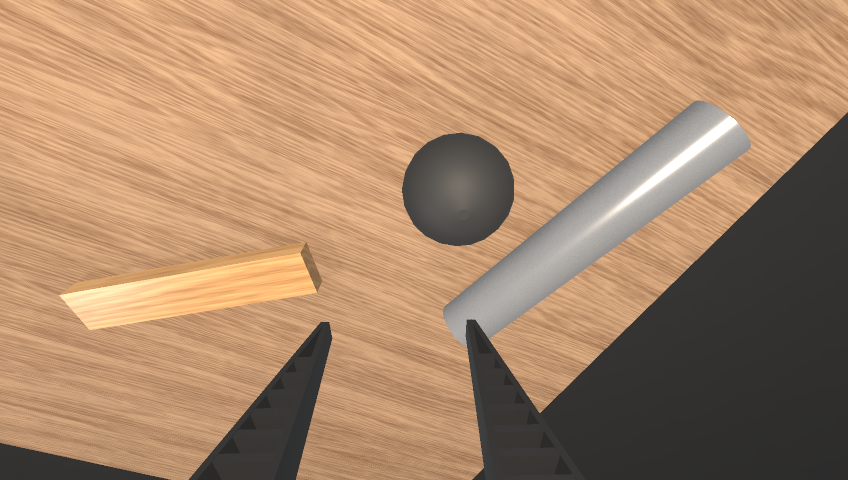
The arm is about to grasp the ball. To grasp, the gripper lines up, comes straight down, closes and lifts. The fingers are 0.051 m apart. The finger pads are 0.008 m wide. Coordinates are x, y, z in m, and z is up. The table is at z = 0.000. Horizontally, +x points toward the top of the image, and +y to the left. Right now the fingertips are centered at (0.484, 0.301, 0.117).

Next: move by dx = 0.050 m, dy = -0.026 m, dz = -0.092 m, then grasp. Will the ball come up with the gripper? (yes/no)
no

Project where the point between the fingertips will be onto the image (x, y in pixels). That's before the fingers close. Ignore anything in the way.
(453, 135)
